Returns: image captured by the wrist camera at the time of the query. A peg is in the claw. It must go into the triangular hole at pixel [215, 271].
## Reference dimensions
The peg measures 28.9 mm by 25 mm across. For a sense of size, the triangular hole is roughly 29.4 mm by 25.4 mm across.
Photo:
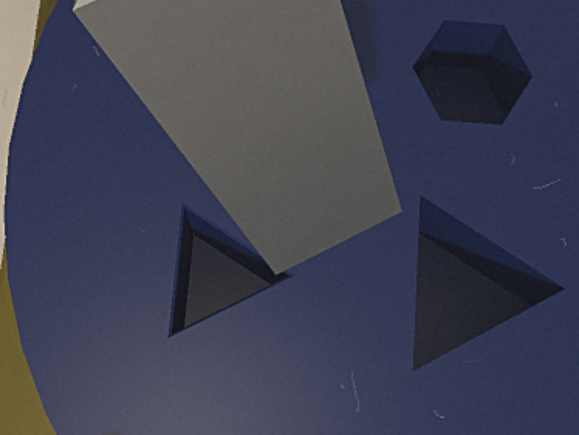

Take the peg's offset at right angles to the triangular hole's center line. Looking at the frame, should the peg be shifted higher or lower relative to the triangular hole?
Lower
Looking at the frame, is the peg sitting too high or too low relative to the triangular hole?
Too high
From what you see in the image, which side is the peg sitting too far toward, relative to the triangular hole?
The right
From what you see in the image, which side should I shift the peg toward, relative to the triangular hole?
The left
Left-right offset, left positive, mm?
-23.1 mm
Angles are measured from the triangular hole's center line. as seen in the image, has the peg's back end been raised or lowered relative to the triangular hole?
it's been raised.
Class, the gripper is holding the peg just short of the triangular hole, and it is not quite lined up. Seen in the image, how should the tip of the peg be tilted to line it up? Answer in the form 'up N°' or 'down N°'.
up 5°
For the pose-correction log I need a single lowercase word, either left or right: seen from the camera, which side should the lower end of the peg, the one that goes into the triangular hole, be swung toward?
left
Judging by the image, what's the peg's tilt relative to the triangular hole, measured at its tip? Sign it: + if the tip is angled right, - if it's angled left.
11°
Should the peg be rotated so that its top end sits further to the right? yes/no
yes
